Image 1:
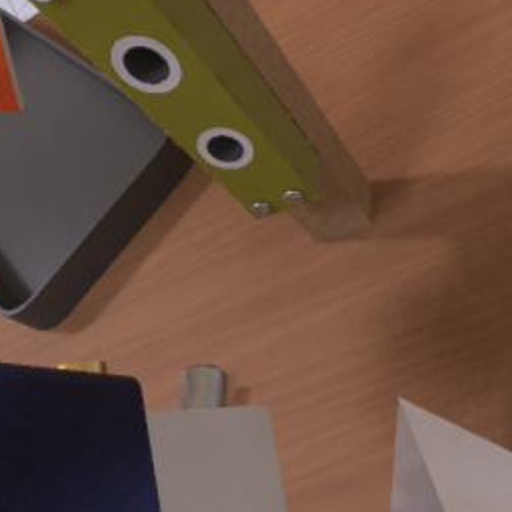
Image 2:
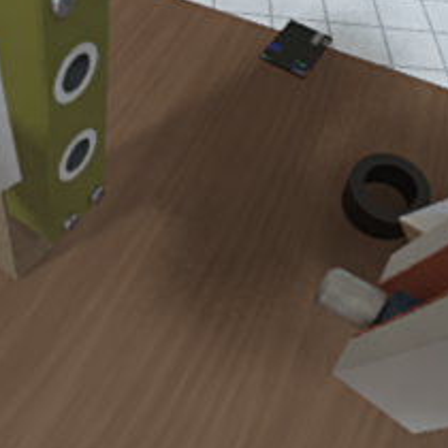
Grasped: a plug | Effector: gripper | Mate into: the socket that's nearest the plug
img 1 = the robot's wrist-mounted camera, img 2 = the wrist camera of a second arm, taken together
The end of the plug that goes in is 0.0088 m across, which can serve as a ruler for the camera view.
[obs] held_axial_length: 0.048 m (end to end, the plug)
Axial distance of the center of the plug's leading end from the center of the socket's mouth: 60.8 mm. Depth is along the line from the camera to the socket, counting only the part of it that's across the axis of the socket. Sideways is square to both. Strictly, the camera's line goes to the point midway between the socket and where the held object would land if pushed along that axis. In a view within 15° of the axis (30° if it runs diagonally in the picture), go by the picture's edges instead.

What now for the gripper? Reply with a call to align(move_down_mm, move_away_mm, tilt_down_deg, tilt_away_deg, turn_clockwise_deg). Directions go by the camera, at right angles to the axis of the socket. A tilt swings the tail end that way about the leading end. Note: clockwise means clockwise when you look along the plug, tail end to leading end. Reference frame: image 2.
align(1.7, 2.3, -1, 1, 0)
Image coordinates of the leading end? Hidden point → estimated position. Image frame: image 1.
[205, 369]
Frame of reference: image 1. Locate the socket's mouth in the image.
[225, 149]
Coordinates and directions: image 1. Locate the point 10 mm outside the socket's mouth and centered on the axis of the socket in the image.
[224, 180]
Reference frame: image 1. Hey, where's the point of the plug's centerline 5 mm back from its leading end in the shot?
[203, 392]
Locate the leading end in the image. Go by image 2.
[321, 283]
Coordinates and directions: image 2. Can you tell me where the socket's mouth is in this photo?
[77, 155]
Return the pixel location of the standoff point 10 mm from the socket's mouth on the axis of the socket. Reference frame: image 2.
[113, 176]
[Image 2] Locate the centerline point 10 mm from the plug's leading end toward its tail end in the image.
[364, 307]
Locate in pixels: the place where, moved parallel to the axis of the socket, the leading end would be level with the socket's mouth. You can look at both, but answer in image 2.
[78, 146]
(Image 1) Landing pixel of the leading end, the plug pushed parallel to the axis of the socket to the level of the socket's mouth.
[218, 141]
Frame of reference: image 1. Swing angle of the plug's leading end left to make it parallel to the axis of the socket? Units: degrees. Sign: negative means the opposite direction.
1.4
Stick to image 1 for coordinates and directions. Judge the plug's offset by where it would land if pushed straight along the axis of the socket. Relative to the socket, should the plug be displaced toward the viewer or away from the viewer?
Away from the viewer
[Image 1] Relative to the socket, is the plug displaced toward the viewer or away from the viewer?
Toward the viewer
